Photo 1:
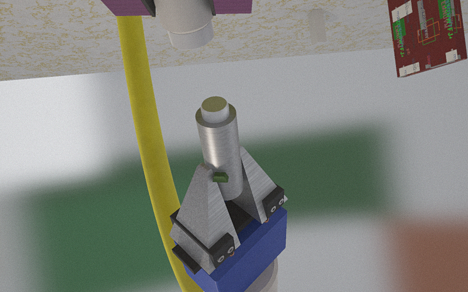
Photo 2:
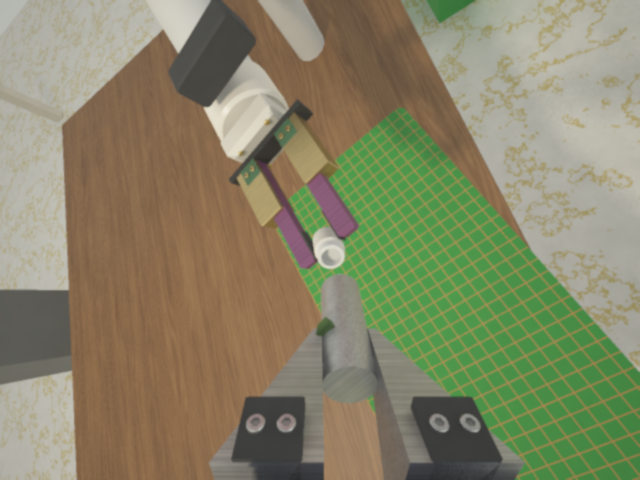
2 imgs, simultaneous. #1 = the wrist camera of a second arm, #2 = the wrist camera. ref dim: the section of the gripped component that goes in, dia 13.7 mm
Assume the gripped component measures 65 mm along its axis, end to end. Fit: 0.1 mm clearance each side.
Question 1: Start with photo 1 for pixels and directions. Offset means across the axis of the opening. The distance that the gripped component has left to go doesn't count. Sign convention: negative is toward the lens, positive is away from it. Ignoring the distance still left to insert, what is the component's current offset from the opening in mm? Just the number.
-3.2

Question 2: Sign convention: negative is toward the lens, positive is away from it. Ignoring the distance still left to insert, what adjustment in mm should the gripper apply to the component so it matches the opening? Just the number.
3.2

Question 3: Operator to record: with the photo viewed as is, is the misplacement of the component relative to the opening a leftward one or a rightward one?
Rightward

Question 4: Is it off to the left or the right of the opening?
right

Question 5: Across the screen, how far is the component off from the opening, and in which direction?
2.0 mm to the right

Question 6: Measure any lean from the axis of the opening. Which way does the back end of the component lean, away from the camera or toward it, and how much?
Toward the camera, 3 degrees.

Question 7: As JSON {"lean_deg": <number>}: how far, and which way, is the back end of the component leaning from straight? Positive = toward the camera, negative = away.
{"lean_deg": 3}

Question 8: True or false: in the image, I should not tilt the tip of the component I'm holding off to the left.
False

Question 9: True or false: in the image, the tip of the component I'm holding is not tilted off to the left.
True

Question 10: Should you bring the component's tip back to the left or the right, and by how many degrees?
The left, 4°
